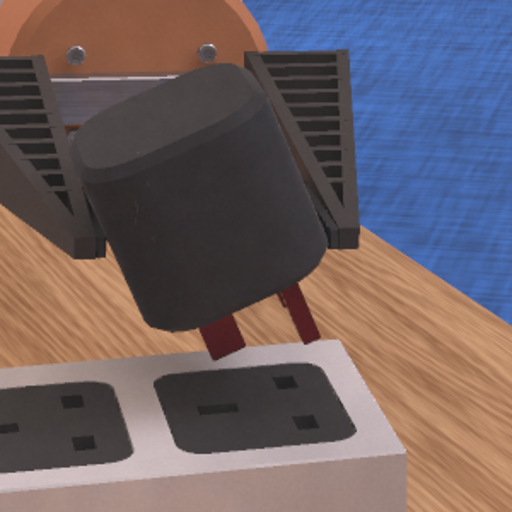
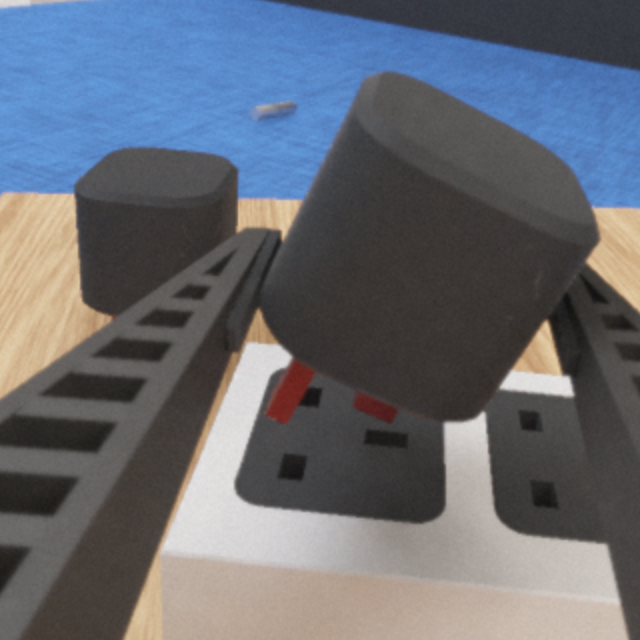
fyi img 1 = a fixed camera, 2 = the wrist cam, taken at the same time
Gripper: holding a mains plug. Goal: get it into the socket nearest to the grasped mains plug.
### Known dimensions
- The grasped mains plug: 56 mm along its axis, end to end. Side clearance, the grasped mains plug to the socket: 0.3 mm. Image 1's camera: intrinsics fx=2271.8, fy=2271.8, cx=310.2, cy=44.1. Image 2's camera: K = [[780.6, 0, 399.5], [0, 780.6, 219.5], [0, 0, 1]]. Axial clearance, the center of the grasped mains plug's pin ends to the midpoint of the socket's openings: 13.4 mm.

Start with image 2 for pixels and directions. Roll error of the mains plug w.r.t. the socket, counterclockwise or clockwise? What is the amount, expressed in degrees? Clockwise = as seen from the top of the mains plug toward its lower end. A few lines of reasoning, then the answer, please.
Across its lower end, its midline runs from (279, 369) to (390, 419)
Matched to the socket, that would run from (279, 369) to (390, 419)
So it's rolled about 0°
=> 0 deg
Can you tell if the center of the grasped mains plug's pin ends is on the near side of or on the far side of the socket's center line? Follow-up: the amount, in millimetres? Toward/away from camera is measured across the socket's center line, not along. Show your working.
Image 2: lower end at (335, 394), socket at (349, 434)
Image 1: lower end at (260, 337), socket at (252, 405)
Let g be the gap along the axis, d the offset away from image 2's camera, and s the offset to the right in image 2
s ≈ -3.3 mm
In image 2 it looks 6.9 mm out along the axis: 0.78 g + 0.62 d + 0.01 s = 6.9
In image 1 it looks 14.7 mm out along the axis: 0.92 g - 0.39 d - 0.09 s = 14.7
Solving: g = 13.3 mm, d = -5.6 mm
=> Near side, 5.6 mm
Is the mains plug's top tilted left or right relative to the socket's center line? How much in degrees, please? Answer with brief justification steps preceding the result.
Lower end at (335, 394)
50 mm back along its center line: (465, 170)
If it were straight, that would be at (356, 138)
The difference has a component of 111.6 px right
At about 6.15 px/mm, that's 111.6 / 6.15 = 18.1 mm
Its top leans asin(18.1 / 50) = 21° that way, so its lower end points left
=> Right, 21 deg
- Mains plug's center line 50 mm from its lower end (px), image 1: (172, 137)
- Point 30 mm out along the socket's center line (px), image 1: (250, 275)
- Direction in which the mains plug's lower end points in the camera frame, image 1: [0.36, 0.88, 0.30]
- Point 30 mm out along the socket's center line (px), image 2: (361, 303)
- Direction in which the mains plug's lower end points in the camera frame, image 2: [-0.46, 0.81, 0.36]
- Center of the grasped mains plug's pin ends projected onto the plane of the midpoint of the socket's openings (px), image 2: (330, 452)
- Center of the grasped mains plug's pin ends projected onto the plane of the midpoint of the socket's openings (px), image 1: (261, 394)
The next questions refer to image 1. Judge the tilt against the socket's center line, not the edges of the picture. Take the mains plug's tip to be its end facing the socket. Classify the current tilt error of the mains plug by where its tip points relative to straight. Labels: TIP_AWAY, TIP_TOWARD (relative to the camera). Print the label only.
TIP_AWAY
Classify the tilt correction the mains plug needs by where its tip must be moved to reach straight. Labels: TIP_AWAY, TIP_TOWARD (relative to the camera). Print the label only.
TIP_TOWARD
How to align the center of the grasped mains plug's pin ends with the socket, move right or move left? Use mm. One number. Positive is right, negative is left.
-1.9
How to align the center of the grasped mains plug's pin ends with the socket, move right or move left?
Left
